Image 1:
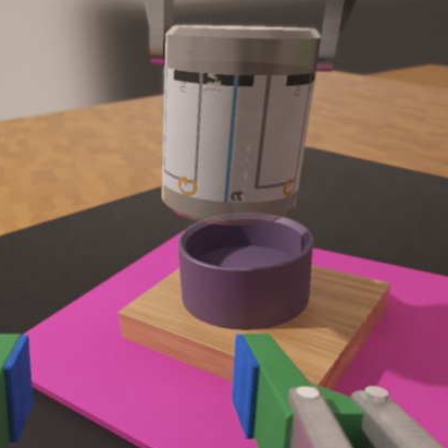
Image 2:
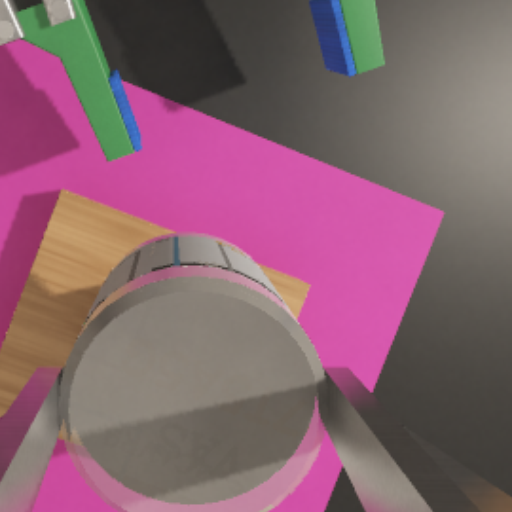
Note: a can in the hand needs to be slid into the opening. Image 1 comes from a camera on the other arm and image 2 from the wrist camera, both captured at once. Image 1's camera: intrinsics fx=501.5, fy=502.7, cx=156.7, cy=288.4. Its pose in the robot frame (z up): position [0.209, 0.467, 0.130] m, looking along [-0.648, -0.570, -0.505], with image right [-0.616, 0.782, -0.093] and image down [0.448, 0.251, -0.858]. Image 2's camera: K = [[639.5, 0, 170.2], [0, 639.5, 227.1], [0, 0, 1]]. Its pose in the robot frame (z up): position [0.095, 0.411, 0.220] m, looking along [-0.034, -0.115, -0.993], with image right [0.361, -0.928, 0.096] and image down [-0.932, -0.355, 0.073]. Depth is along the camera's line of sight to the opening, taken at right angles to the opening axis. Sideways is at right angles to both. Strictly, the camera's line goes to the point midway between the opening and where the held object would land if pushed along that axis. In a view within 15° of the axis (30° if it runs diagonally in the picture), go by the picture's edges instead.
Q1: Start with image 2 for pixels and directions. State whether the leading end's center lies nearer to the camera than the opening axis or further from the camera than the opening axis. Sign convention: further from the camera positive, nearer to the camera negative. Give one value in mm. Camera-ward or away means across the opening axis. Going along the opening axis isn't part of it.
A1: -19.3
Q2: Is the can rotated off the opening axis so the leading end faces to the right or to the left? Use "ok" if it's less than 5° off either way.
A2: right
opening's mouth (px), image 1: (243, 237)
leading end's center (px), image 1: (227, 203)
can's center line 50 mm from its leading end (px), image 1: (241, 41)
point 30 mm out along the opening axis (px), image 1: (243, 164)
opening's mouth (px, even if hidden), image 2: (168, 378)
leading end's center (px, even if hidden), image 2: (186, 321)
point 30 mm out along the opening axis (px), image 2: (179, 417)
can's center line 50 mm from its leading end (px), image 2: (193, 404)
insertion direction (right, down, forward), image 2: [-0.10, -0.07, 0.99]
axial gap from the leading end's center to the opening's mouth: 23.0 mm
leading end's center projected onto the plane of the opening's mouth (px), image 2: (176, 303)
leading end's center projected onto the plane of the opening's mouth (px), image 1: (228, 262)
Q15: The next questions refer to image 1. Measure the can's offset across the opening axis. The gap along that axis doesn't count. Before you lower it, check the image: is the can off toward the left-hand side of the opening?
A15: Yes
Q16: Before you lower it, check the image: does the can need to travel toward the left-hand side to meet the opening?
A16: No
